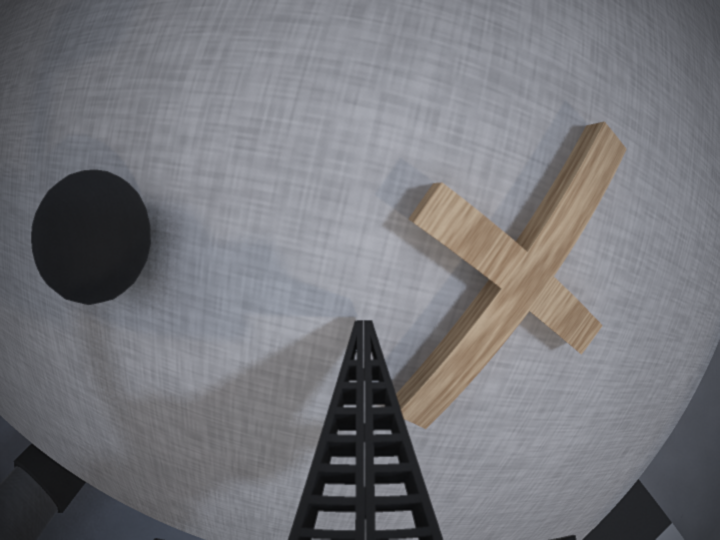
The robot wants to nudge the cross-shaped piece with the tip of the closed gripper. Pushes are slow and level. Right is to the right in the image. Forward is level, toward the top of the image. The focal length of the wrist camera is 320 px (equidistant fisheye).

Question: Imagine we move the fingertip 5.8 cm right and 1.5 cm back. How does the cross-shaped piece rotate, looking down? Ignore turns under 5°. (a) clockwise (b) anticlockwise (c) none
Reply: b

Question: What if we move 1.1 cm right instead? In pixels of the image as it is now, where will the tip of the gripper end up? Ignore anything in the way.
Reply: (390, 325)
